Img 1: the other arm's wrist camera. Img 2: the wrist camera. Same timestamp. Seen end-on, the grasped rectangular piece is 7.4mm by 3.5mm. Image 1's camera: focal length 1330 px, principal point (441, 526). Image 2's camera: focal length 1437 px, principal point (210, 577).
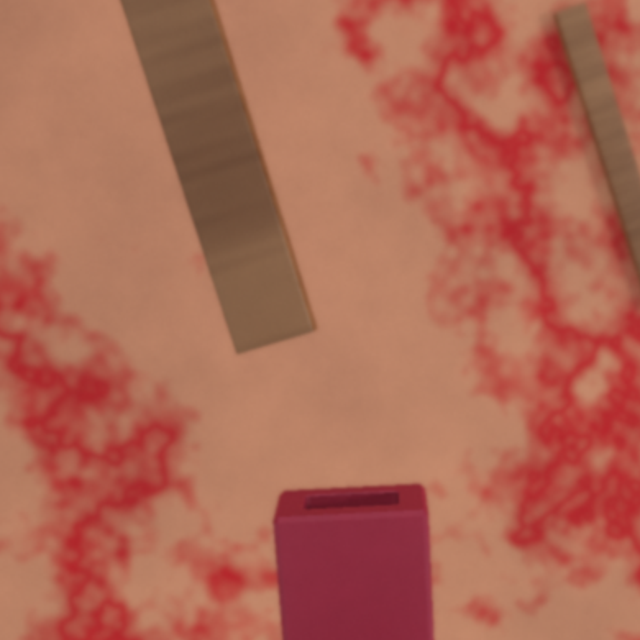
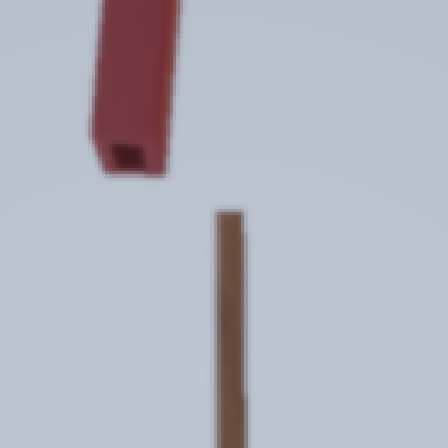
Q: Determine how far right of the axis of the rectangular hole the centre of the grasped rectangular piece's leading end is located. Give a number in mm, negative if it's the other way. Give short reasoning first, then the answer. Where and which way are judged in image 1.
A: Tip at (277, 341), rectangular hole at (351, 499)
Gap along the axis ≈ 11.2 mm
Pushed straight in, it lands at (286, 460)
Its miss has a component of 61.6 px left
Scale that way ≈ 11.29 px/mm
Offset = 61.6 / 11.29 = 5.5 mm
Final answer: -5.5

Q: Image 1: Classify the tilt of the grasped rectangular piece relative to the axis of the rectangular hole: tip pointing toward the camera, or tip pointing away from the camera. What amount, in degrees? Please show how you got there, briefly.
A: If it were straight, the grasped rectangular piece would be seen about 81° from end-on
It's seen about 87° from end-on
Its back end leans 87 - 81 = 6° away from the camera, so its tip points toward the camera
Final answer: 6° toward

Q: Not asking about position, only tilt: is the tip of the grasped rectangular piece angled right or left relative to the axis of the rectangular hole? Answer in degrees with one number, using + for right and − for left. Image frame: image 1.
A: 14

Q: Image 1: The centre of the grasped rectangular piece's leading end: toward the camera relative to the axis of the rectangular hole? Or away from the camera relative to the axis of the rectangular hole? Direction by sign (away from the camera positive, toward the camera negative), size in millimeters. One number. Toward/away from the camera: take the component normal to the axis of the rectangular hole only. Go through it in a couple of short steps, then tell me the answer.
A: Image 1: tip at (277, 341), rectangular hole at (351, 499)
Image 2: tip at (230, 228), rectangular hole at (129, 157)
Let g be the gap along the axis, d the offset away from image 1's camera, and s the offset to the right in image 1
s ≈ -5.5 mm
In image 1 it looks 14.8 mm out along the axis: 0.96 g + 0.28 d + 0.01 s = 14.8
In image 2 it looks 13.2 mm across the axis (right is positive): 0.98 d + 0.22 s = 13.2
Solving: g = 11.2 mm, d = 14.7 mm
Final answer: 14.7

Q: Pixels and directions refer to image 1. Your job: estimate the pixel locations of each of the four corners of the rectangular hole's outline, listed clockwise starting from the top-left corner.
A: (304, 495), (398, 490), (399, 504), (302, 509)

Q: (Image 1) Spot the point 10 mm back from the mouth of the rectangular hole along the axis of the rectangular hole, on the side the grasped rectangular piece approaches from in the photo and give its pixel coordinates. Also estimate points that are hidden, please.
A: (344, 382)

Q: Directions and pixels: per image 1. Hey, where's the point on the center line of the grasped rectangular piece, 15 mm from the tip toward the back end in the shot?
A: (225, 179)

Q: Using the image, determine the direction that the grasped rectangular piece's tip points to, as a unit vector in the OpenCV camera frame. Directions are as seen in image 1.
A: [0.28, 0.94, 0.21]

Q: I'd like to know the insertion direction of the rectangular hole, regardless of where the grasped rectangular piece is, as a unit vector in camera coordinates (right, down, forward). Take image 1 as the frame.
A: [0.04, 0.95, 0.30]

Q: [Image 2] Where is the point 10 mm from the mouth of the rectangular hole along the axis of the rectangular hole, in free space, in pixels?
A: (122, 232)

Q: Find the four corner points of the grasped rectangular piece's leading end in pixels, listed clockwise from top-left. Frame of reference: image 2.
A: (215, 210), (245, 210), (243, 245), (215, 245)

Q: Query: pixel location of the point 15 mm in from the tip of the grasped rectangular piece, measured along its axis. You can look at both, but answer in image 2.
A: (230, 334)

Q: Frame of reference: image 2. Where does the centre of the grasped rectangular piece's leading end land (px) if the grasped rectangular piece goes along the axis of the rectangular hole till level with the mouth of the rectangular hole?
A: (236, 141)

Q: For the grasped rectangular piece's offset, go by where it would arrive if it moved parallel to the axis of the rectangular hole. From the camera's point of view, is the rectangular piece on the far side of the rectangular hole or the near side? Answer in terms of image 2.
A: The near side

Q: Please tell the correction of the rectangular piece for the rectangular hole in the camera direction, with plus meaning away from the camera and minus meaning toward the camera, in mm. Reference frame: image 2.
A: +8.1 mm
